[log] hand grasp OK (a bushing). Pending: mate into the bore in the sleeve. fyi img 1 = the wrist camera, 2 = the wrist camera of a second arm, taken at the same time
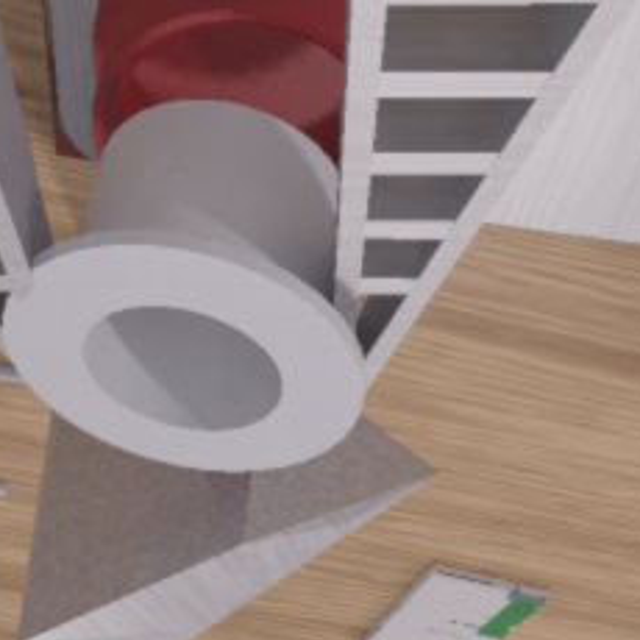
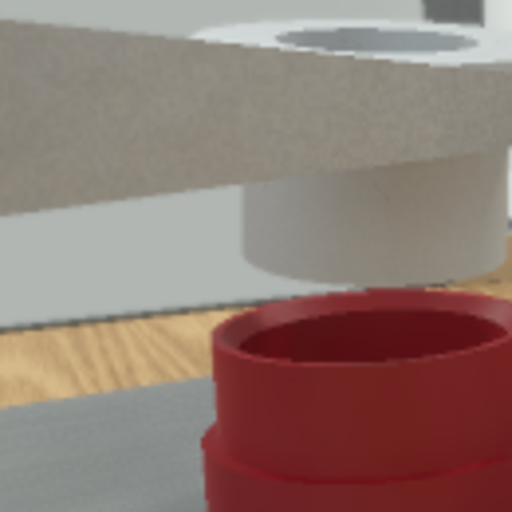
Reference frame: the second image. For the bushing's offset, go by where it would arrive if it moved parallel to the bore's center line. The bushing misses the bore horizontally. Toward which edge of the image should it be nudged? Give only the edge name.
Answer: left
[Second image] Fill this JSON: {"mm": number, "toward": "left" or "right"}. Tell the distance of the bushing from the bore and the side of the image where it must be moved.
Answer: {"mm": 0.7, "toward": "left"}
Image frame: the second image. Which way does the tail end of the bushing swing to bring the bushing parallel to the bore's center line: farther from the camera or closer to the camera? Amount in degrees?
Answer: Farther, 3°
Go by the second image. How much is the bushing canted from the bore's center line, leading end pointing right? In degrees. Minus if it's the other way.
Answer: -4
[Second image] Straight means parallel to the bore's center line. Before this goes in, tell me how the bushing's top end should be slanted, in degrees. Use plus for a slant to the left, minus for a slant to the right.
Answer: +4°
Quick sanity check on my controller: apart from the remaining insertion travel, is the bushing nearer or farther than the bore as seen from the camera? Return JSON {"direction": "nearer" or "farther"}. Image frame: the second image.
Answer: {"direction": "nearer"}
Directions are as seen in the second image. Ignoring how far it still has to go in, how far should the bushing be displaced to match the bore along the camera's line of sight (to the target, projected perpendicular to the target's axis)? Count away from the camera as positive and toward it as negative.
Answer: +1.5 mm
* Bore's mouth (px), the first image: [245, 148]
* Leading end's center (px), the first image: [223, 202]
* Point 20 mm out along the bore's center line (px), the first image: [227, 271]
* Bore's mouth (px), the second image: [373, 324]
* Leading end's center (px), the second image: [375, 252]
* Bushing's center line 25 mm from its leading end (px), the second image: [377, 45]
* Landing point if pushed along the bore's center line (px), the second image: [379, 326]
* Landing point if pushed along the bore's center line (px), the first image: [232, 147]
